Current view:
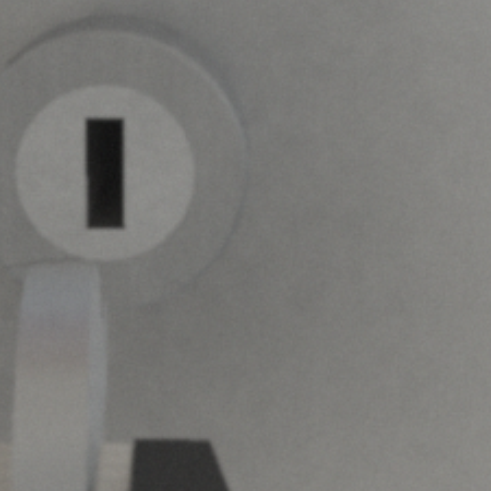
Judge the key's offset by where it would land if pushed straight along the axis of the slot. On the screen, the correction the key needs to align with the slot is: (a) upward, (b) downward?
(a) upward
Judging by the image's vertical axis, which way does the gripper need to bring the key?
Up
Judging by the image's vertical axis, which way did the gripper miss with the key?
Down
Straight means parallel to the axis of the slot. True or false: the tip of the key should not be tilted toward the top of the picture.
False
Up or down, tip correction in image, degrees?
Up 2°
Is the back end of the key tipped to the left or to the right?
right
